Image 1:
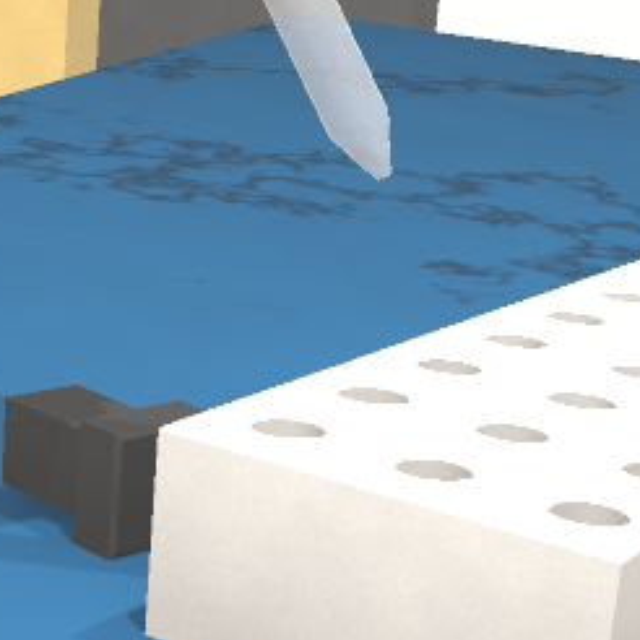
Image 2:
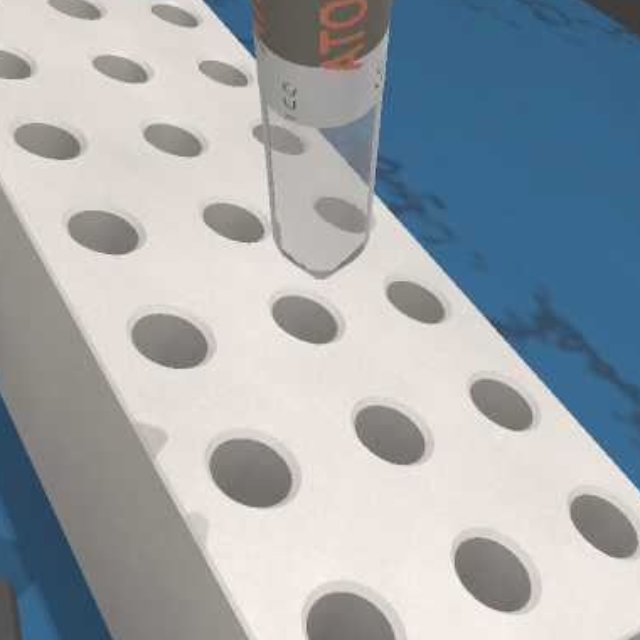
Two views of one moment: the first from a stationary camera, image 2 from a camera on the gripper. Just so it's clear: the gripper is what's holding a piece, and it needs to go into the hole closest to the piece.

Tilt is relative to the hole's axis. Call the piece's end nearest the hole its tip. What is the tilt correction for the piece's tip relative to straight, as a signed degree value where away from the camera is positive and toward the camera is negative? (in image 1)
+6°
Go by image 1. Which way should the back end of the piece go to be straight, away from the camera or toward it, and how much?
Toward the camera, 6 degrees.
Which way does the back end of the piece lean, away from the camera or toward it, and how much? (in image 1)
Away from the camera, 6 degrees.
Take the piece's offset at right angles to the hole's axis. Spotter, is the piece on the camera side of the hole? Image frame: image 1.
No
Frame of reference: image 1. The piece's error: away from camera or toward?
Away from the camera.
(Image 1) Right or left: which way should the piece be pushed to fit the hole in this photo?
It should be pushed to the right.
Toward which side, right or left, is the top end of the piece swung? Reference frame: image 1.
left
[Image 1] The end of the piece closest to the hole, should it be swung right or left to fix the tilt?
It should be swung left.
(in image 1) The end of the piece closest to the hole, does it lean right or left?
It leans right.
